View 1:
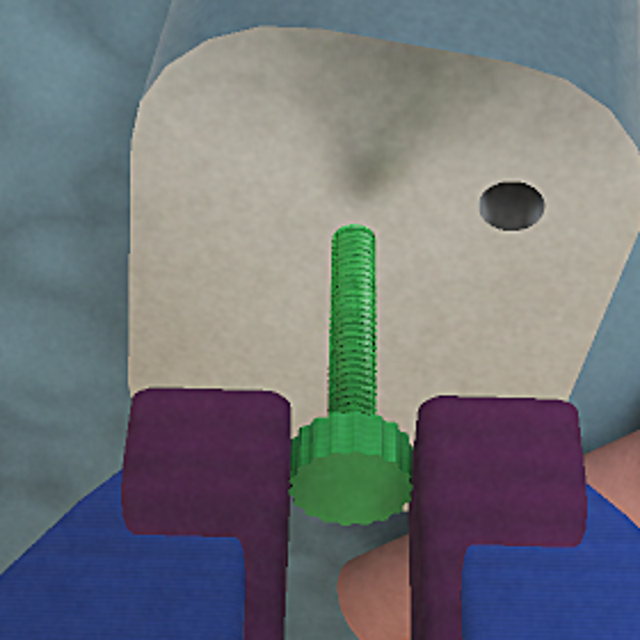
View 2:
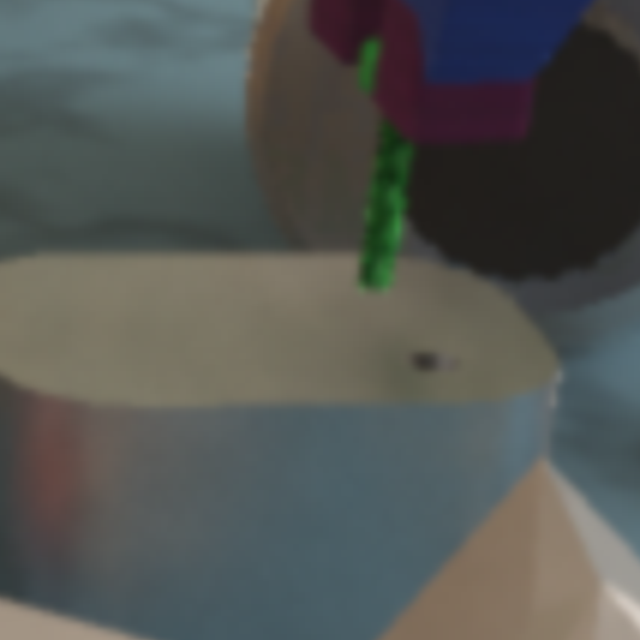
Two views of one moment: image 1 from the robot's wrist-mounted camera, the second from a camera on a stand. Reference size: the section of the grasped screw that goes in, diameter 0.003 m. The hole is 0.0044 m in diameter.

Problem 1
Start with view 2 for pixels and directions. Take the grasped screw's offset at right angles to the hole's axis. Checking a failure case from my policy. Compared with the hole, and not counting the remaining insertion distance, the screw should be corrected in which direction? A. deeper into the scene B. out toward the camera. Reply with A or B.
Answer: B

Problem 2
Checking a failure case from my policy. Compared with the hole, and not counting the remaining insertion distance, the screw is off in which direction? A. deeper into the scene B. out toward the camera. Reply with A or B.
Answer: A

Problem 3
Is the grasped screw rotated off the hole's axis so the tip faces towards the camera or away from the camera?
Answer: away

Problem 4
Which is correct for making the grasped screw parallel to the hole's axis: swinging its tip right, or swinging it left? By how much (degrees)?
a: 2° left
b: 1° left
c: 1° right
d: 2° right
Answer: d
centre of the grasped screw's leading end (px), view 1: [354, 239]
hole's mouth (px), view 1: [511, 206]
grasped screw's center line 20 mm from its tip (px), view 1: [351, 481]
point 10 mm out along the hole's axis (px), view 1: [505, 316]
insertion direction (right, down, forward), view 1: [0.13, -0.79, 0.60]
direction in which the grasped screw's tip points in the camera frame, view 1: [0.03, -0.79, 0.61]
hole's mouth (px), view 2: [431, 361]
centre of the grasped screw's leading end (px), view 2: [373, 284]
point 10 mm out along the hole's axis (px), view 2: [444, 245]
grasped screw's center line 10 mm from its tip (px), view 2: [389, 174]
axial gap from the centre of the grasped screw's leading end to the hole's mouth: 3.0 mm
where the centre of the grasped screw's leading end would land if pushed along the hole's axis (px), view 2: [370, 317]
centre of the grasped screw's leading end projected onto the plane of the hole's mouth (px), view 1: [358, 209]

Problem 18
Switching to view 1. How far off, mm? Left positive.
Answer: 10.1 mm
